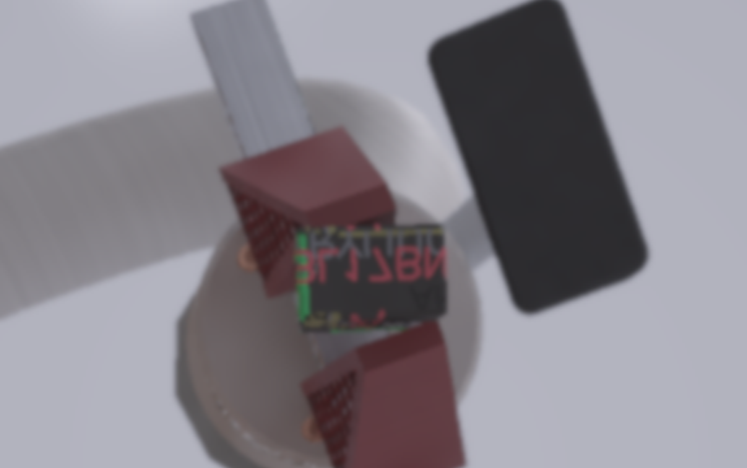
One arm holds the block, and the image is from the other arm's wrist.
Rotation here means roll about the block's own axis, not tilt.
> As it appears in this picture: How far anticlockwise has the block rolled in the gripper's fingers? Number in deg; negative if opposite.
-17.8
